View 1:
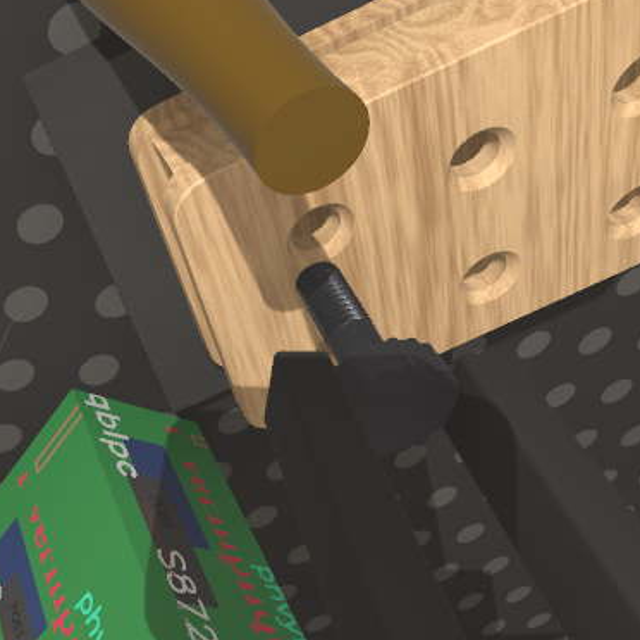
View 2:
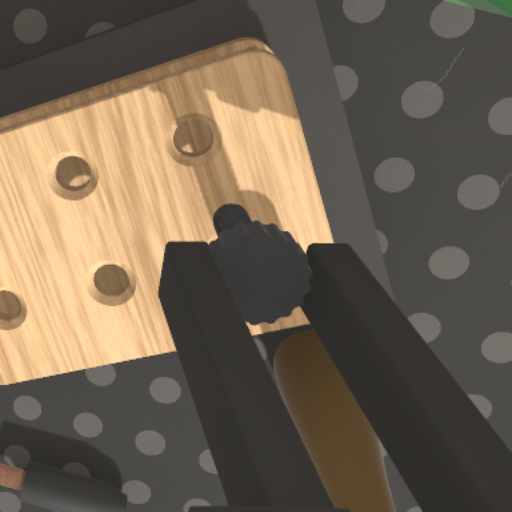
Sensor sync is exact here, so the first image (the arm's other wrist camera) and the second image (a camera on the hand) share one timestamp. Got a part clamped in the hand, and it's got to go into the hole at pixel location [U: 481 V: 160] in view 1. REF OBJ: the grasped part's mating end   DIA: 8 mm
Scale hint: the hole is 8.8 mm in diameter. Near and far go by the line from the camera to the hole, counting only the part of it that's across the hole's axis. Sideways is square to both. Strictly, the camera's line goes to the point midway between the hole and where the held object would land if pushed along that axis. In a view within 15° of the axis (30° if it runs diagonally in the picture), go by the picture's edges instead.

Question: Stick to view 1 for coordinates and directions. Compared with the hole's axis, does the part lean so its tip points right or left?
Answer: right
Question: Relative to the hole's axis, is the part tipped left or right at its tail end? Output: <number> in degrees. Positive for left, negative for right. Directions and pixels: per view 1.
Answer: 4
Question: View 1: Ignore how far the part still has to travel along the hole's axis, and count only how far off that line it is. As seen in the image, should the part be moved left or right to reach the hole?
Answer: Right
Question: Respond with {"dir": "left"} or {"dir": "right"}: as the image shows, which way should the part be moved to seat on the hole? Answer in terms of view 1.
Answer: {"dir": "right"}
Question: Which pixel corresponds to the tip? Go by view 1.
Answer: (317, 278)
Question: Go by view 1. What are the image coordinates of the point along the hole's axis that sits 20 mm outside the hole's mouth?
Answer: (561, 229)
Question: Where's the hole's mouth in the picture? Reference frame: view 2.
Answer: (110, 283)
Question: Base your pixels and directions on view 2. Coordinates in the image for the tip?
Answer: (230, 219)
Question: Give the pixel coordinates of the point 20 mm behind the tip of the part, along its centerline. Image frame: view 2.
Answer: (246, 254)
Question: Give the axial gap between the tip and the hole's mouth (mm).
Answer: 0.5 mm
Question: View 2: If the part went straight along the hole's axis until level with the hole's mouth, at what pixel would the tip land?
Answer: (229, 218)
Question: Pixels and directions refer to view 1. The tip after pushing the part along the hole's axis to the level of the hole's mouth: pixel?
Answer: (315, 276)
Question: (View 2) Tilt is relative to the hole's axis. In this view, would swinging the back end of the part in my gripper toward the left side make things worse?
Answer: No
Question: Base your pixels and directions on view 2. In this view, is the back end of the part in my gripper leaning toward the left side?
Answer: No
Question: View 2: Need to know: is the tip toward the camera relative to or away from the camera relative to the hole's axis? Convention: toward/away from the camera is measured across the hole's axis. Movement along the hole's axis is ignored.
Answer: toward
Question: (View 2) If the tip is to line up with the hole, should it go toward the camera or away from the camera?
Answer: away
